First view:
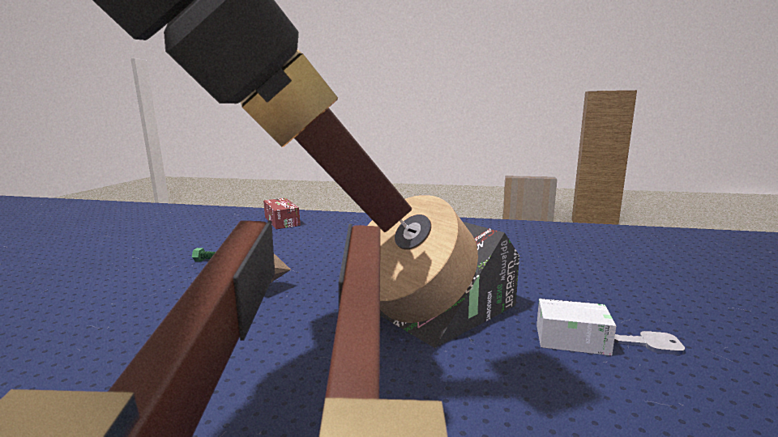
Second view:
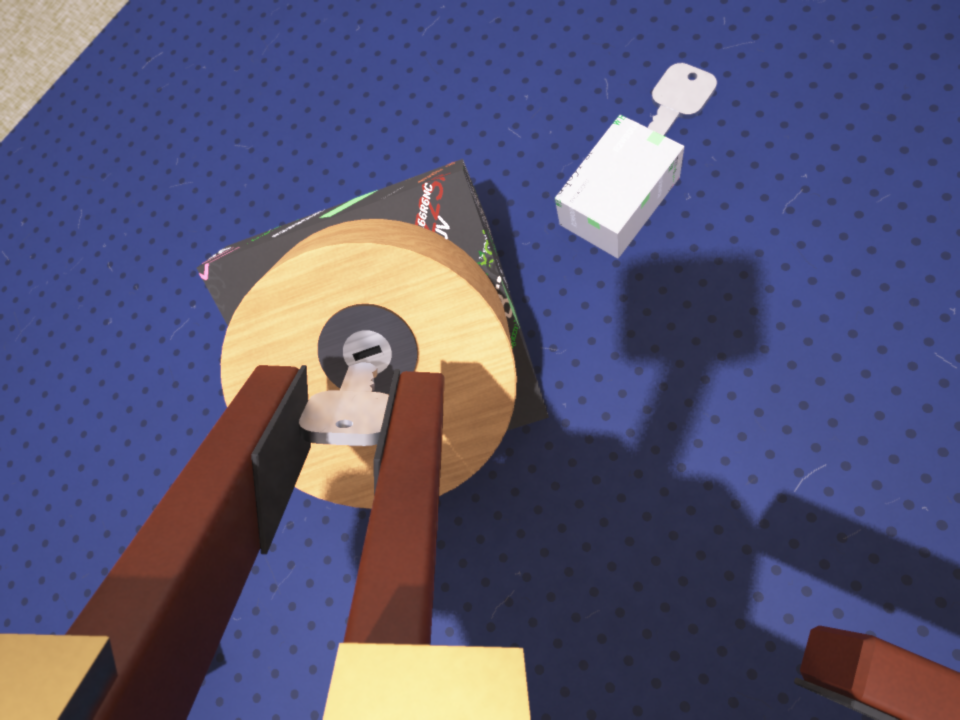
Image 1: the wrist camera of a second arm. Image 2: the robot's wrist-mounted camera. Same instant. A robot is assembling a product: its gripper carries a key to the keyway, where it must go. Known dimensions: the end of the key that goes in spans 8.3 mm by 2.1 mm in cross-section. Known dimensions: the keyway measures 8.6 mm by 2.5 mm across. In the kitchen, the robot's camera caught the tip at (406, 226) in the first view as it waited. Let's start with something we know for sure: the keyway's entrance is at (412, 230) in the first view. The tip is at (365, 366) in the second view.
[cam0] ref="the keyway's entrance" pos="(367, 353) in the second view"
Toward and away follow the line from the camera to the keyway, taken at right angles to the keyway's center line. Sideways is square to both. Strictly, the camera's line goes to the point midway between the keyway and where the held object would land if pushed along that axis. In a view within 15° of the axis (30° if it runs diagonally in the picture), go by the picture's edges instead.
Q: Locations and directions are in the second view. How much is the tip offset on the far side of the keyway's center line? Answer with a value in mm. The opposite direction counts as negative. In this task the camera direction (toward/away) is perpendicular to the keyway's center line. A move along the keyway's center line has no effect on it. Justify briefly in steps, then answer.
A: The second view: tip at (365, 366), keyway at (367, 353)
The first view: tip at (406, 226), keyway at (412, 230)
Let g be the gap along the axis, d the offset away from the second view's camera, and s the offset to the right in the second view
s ≈ 0.7 mm
In the second view it looks 3.7 mm out along the axis: 0.41 g + 0.91 d = 3.7
In the first view it looks 5.1 mm out along the axis: 0.76 g + 0.21 d - 0.62 s = 5.1
Solving: g = 7.0 mm, d = 0.9 mm
Answer: +0.9

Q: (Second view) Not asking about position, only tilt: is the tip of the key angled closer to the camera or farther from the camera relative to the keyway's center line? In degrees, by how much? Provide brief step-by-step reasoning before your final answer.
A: If it were straight, the key would be seen about 25° from end-on
It's seen about 26° from end-on
Its rear end leans 26 - 25 = 1° farther from the camera, so its tip points closer to the camera
Answer: 1° closer

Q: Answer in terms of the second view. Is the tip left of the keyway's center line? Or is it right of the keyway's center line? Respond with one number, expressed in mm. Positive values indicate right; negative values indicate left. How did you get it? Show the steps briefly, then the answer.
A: Tip at (365, 366), keyway at (367, 353)
Gap along the axis ≈ 7.1 mm
Pushed straight in, it lands at (368, 356)
Its miss has a component of 2.4 px right
Scale that way ≈ 3.45 px/mm
Offset = 2.4 / 3.45 = 0.7 mm
Answer: +0.7

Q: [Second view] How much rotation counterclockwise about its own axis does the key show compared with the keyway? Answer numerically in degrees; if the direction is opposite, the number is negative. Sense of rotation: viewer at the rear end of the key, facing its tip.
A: -23

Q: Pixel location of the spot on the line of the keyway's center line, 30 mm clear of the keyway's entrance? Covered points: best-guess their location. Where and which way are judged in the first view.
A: (389, 205)

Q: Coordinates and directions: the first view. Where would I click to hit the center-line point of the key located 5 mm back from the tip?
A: (402, 222)

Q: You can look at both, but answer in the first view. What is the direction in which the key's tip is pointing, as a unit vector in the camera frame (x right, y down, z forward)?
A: [0.54, 0.58, 0.61]

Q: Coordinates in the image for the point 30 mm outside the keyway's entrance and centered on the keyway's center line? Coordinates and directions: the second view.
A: (351, 399)

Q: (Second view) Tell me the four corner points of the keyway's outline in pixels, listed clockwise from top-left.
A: (351, 353), (379, 344), (382, 352), (355, 361)

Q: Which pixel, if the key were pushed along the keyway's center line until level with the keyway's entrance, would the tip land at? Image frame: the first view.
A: (411, 232)
